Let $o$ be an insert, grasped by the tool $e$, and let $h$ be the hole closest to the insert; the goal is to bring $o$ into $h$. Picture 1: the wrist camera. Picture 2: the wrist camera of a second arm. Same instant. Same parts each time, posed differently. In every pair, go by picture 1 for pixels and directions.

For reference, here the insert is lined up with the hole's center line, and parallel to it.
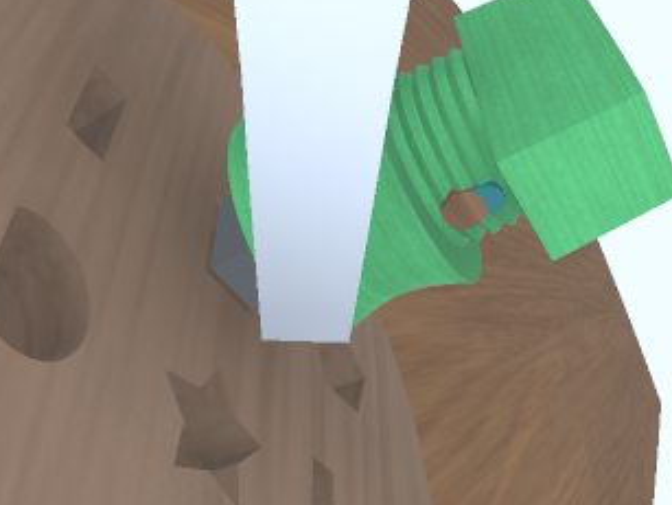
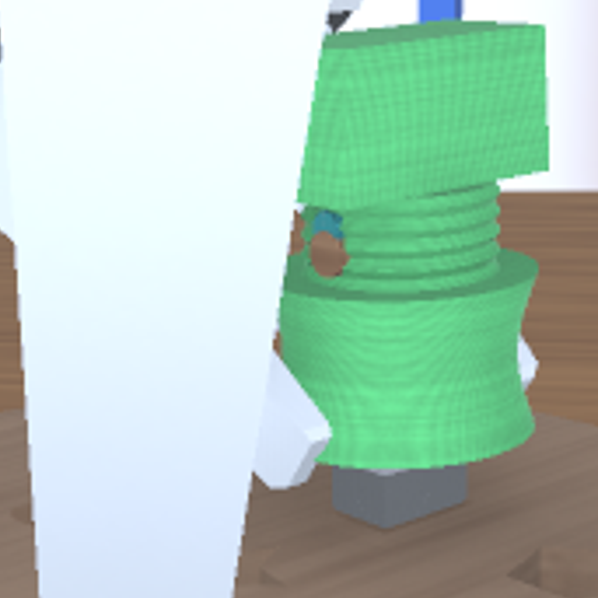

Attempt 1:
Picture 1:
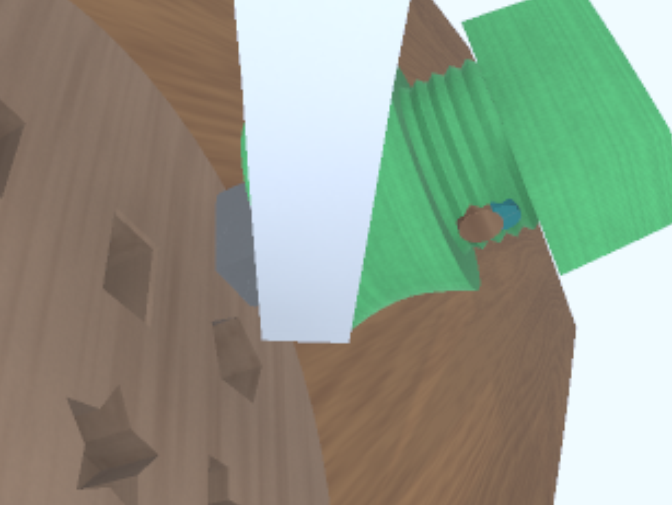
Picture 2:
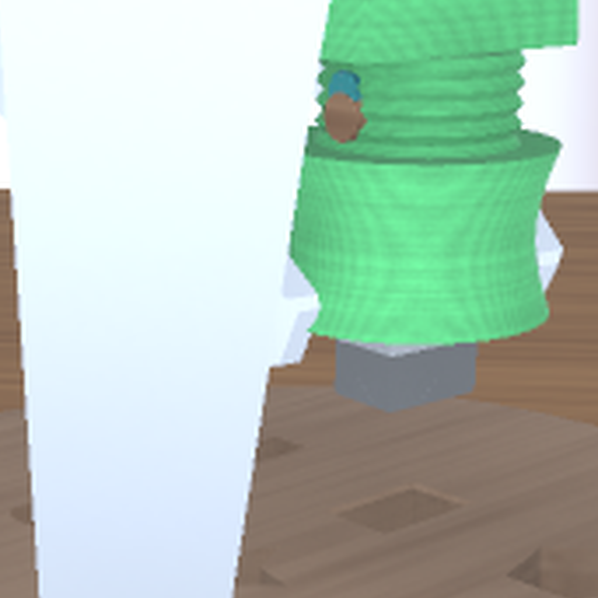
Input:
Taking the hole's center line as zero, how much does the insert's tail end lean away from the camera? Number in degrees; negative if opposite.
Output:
+3

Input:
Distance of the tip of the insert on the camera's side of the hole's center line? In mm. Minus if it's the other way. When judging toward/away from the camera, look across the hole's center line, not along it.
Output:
-0.5

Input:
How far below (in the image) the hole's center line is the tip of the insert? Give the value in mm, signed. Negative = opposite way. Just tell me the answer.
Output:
+3.8

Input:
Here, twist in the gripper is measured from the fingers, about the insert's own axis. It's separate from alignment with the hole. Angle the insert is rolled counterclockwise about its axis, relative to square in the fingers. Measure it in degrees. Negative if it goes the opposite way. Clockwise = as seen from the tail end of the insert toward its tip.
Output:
+7
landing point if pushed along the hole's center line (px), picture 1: (143, 287)
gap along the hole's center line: 17.6 mm

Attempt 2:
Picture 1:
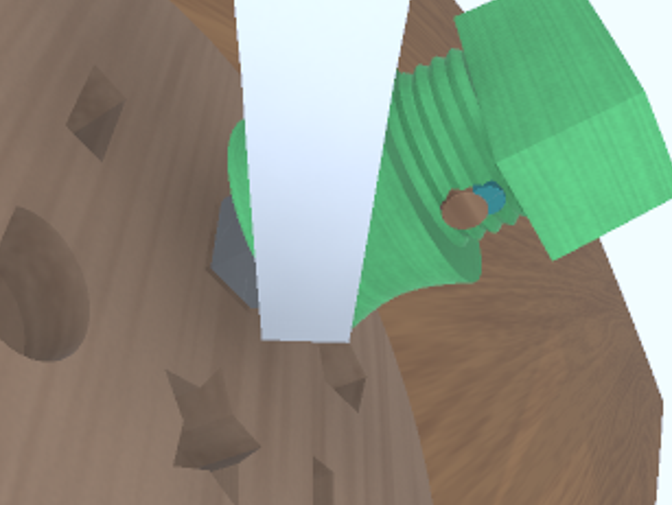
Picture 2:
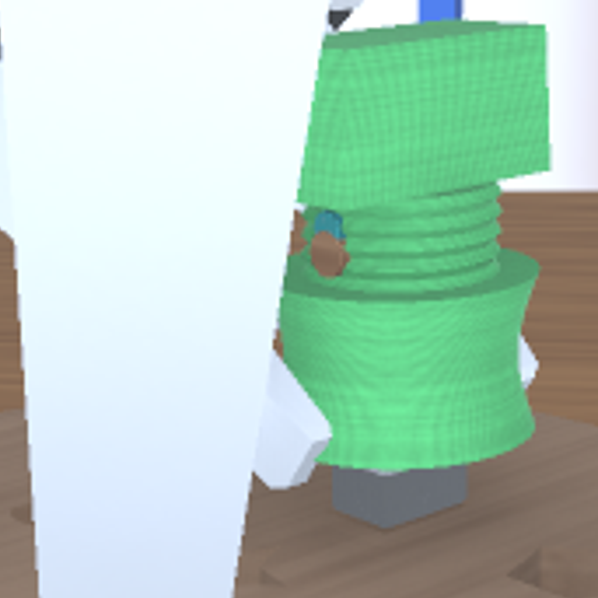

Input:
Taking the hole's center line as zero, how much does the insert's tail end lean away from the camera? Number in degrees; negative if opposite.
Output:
0

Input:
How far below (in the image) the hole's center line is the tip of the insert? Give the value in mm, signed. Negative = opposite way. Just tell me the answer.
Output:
0.0

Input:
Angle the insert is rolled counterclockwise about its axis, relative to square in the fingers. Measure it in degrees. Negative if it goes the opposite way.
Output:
0
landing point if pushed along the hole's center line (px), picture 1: (234, 254)
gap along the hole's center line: 0.2 mm

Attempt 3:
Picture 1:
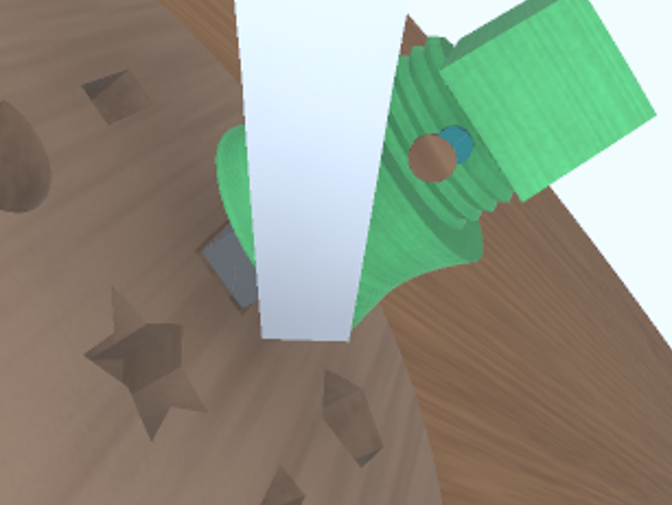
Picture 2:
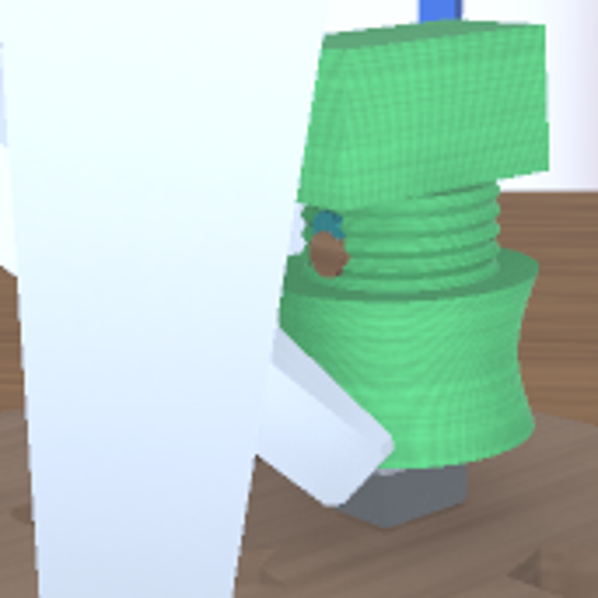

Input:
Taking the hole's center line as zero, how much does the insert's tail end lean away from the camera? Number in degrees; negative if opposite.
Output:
0

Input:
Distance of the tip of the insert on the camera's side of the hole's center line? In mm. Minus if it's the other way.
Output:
0.0

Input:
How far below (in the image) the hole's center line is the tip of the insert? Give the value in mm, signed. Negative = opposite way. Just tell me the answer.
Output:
-0.1

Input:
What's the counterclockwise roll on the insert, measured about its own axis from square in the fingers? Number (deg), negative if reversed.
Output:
-25
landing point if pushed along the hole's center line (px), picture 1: (237, 261)
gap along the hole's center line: 0.2 mm
